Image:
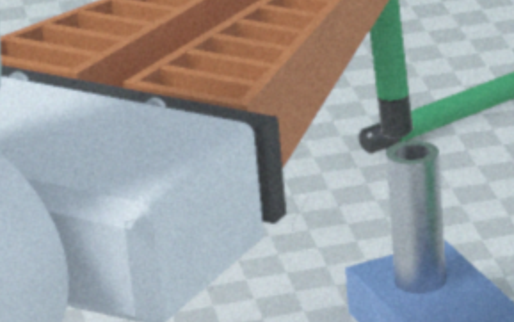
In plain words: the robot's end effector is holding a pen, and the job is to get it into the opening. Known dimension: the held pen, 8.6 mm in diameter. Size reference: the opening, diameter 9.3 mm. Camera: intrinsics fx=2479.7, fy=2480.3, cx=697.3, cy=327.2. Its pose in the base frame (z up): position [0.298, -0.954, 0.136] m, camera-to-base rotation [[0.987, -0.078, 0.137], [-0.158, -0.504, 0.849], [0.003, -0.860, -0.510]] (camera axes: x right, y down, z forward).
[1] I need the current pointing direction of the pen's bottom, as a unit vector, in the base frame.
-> [0.04, -0.04, -1.00]

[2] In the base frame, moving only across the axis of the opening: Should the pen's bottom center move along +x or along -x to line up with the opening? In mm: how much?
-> 4 mm +x

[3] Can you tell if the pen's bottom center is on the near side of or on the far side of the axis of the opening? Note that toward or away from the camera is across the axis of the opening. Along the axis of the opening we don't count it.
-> near side

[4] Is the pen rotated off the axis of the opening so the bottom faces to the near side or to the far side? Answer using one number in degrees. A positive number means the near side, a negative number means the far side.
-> +2

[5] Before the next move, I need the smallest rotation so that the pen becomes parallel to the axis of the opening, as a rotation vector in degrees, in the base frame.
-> [2, 2, 0]

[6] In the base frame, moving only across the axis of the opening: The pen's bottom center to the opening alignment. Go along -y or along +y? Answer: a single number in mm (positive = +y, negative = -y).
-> +5

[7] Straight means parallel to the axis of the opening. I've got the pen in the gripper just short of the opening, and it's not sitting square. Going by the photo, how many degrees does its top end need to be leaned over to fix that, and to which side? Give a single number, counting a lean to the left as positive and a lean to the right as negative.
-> -2°

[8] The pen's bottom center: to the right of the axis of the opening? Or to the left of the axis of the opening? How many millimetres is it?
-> 4 mm left

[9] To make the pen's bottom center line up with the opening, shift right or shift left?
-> right
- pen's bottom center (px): (397, 133)
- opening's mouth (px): (412, 152)
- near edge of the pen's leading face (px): (397, 138)
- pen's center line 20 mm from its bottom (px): (389, 63)
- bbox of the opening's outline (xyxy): [395, 144, 429, 160]
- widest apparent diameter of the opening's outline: 35 px
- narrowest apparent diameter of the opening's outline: 15 px
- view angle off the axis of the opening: 64°
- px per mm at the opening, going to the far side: 1.7
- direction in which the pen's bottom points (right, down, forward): [0.04, 0.87, 0.48]
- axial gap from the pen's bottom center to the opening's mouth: 8 mm
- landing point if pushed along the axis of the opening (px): (399, 162)
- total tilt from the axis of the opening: 3°
